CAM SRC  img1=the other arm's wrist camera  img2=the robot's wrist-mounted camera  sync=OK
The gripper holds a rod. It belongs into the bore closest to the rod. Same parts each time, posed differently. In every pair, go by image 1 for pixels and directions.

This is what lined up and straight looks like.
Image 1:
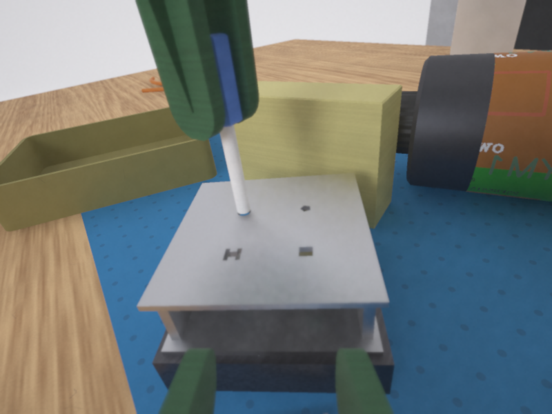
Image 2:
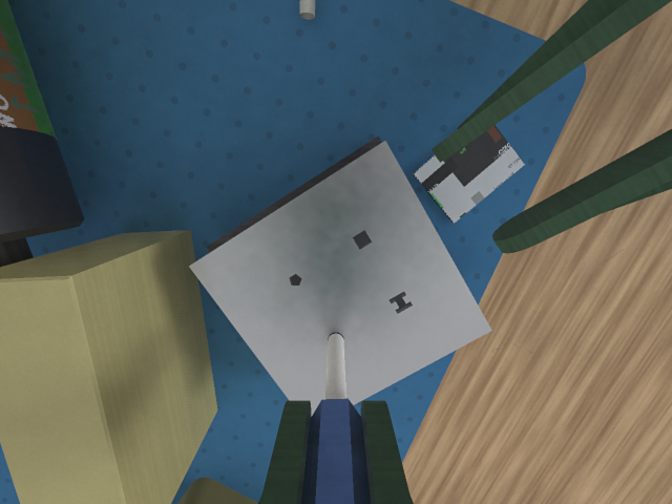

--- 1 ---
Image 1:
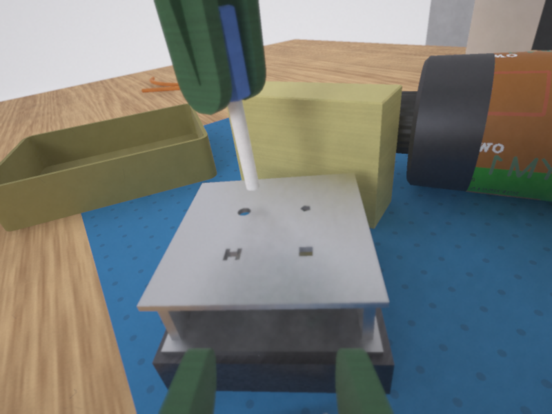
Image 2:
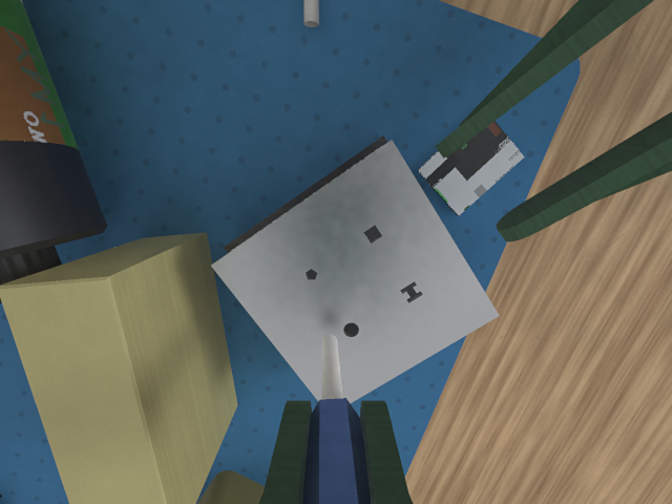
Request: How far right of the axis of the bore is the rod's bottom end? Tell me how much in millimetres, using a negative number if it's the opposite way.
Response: 4.7
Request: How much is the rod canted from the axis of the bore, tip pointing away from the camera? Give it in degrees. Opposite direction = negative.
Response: 2
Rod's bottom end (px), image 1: (253, 187)

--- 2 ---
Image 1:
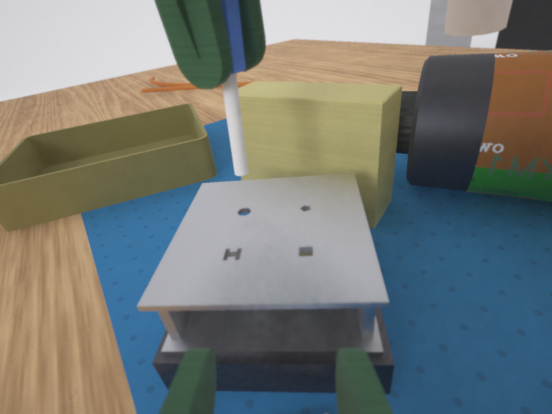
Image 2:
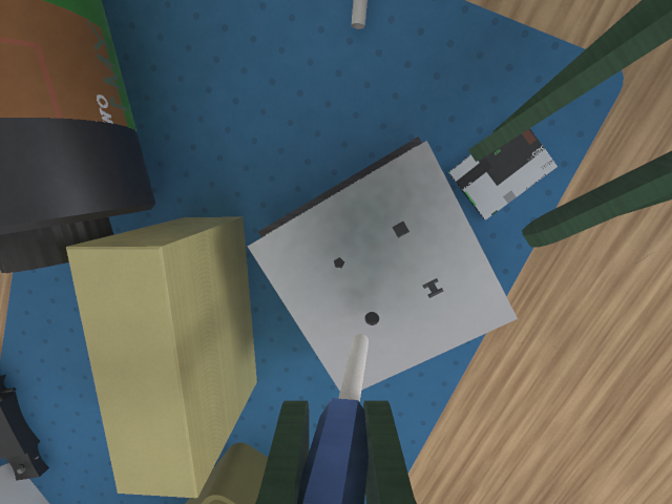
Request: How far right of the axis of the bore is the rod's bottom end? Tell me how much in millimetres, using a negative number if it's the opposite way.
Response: 1.8
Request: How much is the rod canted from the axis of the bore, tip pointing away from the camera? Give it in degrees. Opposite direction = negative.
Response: -4
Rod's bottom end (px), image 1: (241, 173)
